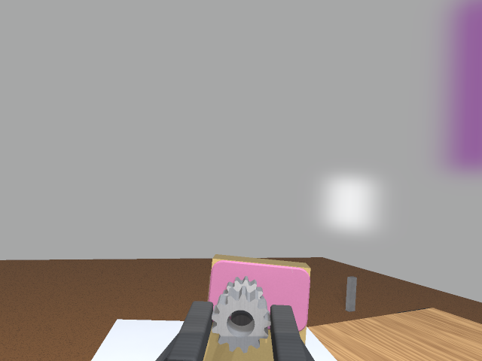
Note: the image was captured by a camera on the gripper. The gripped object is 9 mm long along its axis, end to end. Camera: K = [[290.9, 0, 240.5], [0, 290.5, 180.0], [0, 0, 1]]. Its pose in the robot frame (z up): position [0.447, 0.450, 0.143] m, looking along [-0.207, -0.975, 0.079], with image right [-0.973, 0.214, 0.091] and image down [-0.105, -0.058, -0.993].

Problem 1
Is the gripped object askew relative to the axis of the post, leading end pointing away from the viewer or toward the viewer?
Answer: toward
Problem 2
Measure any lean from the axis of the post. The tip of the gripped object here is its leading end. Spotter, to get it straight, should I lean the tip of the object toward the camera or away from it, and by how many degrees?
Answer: Away from the camera, 6.6°
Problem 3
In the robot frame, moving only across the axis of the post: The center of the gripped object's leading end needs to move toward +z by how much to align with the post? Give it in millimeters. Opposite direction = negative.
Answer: -7.2
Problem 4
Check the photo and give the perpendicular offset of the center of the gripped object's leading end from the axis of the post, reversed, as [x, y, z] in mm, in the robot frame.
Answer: [-0.5, 0.1, -7.2]
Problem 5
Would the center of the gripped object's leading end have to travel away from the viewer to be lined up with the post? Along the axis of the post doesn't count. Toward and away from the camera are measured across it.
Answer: yes
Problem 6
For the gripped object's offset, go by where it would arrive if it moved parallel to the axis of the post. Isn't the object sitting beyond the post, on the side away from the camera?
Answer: No
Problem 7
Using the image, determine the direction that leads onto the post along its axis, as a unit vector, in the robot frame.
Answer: [-0.24, -0.97, 0.00]
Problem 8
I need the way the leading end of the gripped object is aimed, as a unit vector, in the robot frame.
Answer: [-0.24, -0.96, 0.11]
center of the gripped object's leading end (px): x=241, y=313
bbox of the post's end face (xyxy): [229, 315, 253, 339]
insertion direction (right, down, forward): [0.03, 0.08, 1.00]
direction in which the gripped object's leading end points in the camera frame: [0.04, -0.03, 1.00]
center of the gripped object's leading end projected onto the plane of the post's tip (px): x=241, y=310
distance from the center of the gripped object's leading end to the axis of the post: 7.2 mm
